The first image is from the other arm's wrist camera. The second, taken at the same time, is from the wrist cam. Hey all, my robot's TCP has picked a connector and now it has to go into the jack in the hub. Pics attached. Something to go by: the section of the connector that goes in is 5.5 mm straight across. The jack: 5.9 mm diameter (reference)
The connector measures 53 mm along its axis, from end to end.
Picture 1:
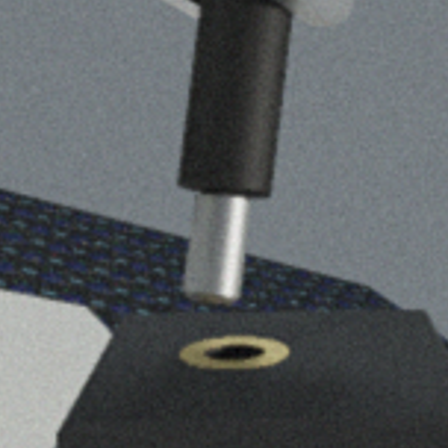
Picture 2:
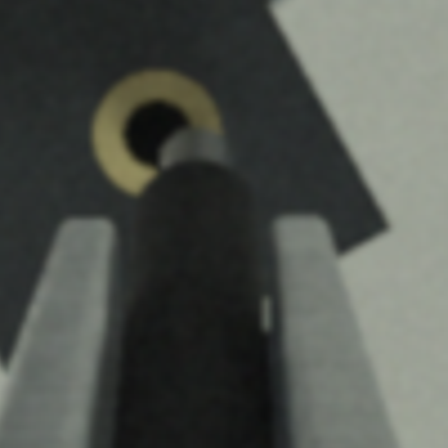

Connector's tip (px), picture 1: [210, 302]
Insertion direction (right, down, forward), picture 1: [0.01, 0.98, 0.19]
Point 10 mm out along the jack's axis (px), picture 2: [152, 148]
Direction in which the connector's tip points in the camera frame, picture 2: [-0.03, -0.31, 0.95]
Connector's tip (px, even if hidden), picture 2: [197, 154]
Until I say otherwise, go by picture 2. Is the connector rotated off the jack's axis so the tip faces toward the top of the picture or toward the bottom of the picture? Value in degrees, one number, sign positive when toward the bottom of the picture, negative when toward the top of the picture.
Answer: -17
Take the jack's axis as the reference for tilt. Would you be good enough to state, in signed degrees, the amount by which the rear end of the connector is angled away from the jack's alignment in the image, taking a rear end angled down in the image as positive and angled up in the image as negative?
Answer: +17°
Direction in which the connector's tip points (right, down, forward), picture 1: [-0.12, 0.99, -0.08]
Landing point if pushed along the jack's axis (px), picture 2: [198, 148]
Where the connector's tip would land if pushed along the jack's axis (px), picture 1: [211, 345]
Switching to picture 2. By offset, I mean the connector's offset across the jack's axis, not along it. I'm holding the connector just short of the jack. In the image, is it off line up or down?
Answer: down
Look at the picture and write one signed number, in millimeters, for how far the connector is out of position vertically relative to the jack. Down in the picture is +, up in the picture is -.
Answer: +1 mm
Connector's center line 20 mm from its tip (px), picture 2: [195, 275]
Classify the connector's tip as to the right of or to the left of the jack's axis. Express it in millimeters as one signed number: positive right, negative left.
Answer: +3
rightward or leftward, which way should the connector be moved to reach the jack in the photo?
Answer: leftward
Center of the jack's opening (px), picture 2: [157, 134]
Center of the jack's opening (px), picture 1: [234, 352]
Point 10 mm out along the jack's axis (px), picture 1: [231, 249]
